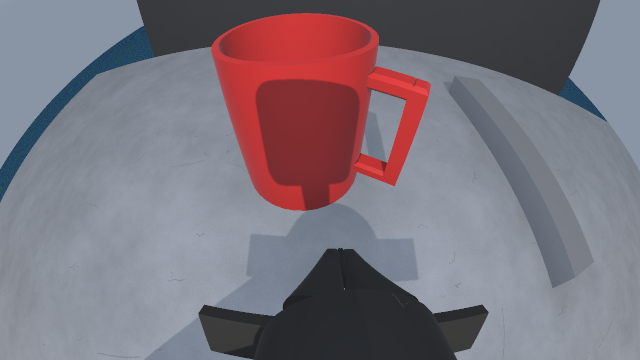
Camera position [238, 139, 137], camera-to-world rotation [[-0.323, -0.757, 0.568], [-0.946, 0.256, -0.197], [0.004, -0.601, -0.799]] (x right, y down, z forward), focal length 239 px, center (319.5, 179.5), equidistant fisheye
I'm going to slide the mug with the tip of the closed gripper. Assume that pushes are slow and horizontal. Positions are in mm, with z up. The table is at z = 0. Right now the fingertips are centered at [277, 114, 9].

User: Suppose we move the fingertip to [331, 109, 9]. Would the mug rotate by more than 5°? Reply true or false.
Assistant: false

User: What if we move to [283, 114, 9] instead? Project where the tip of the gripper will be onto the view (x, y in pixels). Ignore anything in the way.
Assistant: [335, 243]

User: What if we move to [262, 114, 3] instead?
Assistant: [348, 280]

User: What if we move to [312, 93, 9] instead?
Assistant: [349, 193]
